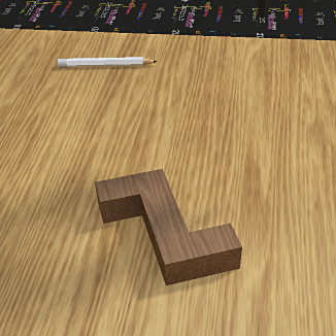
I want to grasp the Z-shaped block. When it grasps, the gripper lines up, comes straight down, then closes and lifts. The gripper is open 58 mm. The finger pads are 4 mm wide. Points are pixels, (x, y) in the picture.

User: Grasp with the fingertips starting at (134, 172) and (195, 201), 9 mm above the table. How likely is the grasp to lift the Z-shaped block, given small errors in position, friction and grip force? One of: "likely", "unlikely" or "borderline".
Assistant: unlikely
